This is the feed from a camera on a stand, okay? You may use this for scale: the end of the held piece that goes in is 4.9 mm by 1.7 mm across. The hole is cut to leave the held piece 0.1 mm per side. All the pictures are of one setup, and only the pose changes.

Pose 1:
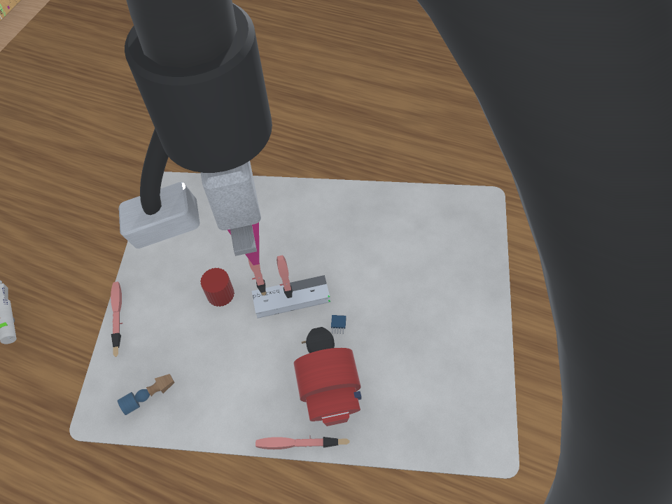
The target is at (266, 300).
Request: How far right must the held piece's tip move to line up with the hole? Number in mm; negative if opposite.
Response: 0.0

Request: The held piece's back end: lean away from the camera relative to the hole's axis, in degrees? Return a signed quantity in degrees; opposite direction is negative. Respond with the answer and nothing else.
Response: 0

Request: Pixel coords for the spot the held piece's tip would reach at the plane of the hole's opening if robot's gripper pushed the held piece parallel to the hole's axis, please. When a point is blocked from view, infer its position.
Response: (266, 300)

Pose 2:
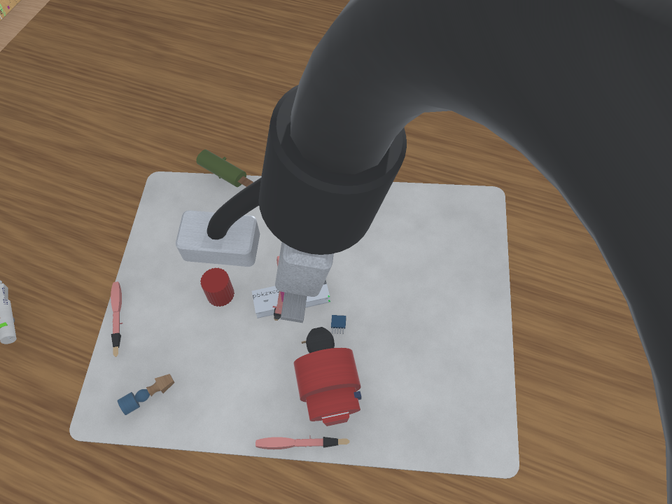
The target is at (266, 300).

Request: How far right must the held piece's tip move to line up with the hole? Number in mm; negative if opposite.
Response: -3.7

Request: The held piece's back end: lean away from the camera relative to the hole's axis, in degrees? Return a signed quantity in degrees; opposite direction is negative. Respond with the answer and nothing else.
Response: -11

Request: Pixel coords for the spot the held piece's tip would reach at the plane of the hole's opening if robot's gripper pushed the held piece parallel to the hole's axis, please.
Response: (276, 323)

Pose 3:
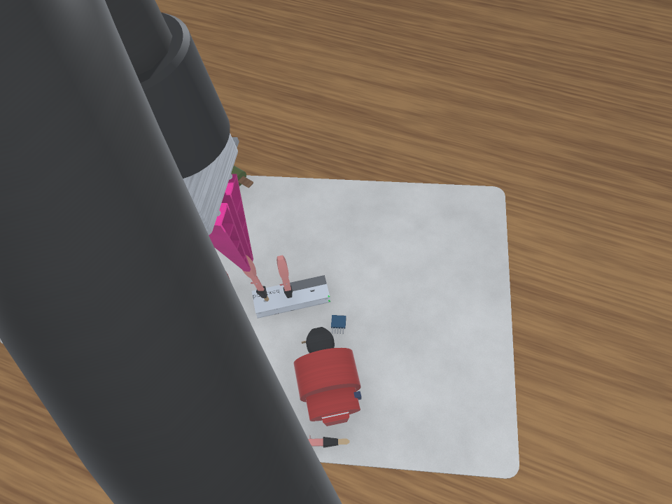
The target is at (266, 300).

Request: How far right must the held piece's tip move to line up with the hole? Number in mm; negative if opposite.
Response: -1.2

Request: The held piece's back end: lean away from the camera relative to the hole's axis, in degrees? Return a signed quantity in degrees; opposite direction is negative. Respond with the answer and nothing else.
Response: 4

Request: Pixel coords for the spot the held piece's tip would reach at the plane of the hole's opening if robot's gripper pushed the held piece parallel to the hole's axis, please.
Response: (267, 301)

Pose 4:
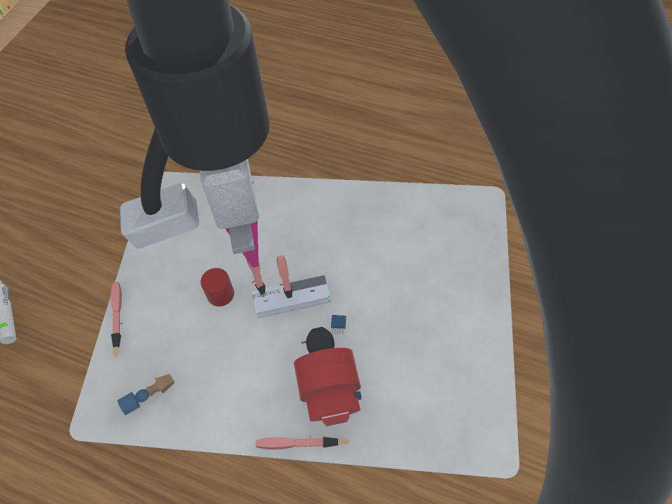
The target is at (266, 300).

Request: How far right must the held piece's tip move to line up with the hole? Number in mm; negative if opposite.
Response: 1.1

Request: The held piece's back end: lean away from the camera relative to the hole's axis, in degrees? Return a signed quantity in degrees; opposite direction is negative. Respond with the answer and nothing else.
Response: 0

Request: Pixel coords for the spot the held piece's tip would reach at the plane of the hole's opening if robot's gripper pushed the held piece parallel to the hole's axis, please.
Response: (264, 299)

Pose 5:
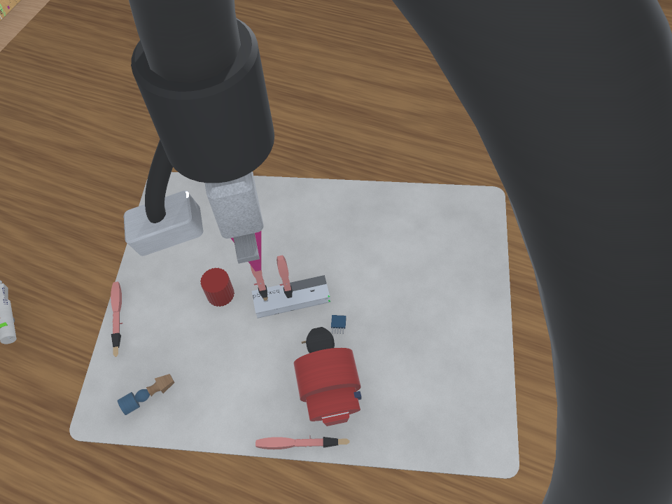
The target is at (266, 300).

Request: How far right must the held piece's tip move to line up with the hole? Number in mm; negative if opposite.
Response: -0.1

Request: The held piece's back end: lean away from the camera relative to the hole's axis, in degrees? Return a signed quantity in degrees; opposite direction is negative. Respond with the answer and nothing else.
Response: 0

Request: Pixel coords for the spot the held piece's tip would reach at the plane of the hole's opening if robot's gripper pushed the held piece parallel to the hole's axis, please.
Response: (266, 300)

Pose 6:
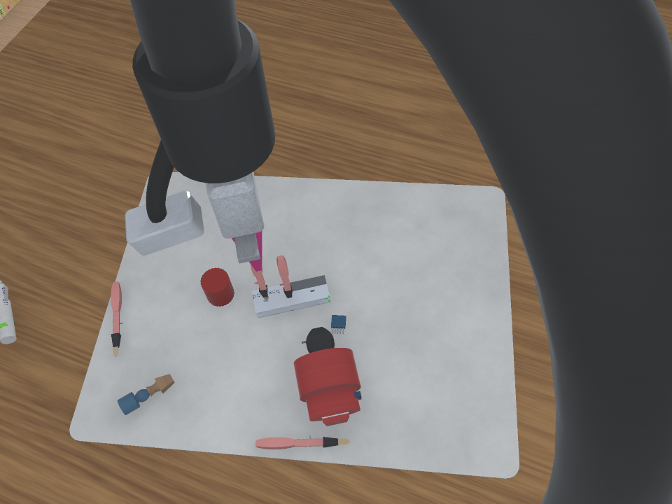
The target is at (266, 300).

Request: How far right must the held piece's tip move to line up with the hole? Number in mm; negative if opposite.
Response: -0.8

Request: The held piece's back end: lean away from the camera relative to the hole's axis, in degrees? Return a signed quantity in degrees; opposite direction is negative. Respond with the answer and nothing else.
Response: 0

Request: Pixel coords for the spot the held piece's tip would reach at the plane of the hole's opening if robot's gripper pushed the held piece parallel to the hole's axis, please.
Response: (266, 299)

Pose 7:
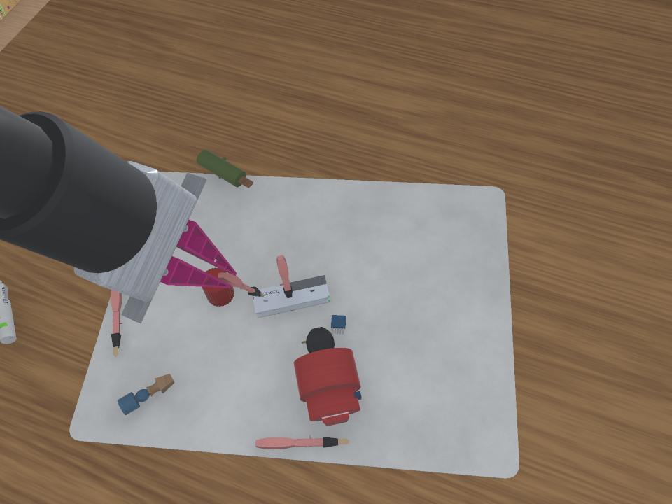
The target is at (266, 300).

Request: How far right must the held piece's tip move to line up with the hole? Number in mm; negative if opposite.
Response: 1.5

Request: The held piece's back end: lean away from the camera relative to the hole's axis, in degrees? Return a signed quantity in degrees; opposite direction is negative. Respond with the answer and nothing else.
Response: -8

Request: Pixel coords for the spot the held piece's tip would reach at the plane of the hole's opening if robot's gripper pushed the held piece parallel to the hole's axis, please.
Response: (264, 301)

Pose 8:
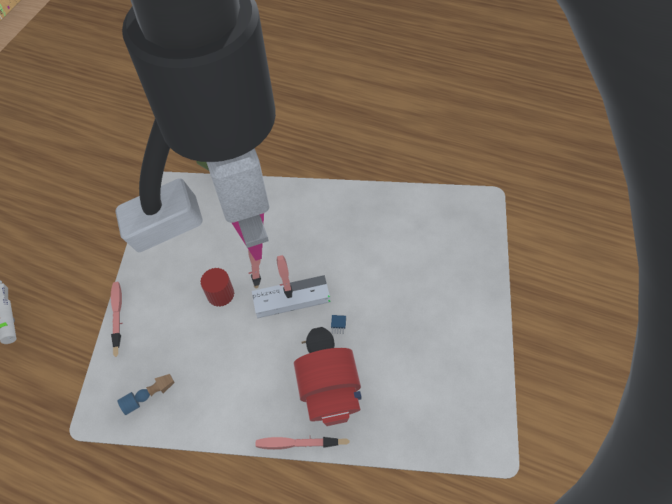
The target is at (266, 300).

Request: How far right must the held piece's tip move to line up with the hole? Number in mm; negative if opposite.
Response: 4.8

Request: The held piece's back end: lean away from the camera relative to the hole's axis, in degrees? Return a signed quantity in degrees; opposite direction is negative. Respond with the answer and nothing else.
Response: -5

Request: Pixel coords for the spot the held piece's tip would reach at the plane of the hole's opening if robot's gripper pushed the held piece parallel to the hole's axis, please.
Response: (261, 301)
